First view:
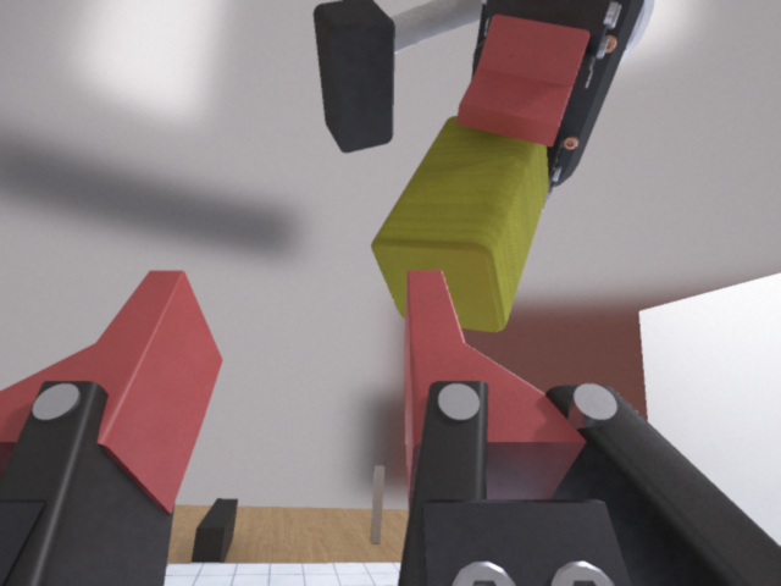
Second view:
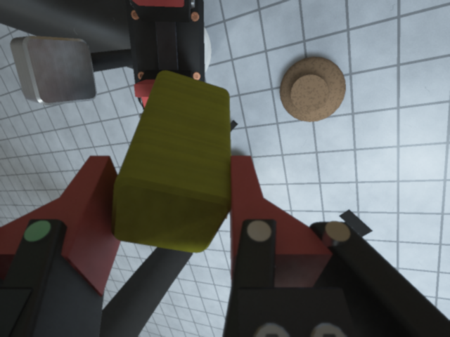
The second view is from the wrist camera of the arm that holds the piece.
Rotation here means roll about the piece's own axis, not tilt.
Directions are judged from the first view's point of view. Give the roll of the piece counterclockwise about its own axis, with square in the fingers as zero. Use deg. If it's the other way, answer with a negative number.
19
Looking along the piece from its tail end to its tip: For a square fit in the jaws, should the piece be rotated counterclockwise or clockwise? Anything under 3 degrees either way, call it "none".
counterclockwise
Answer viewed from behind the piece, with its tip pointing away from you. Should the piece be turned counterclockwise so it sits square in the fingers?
yes
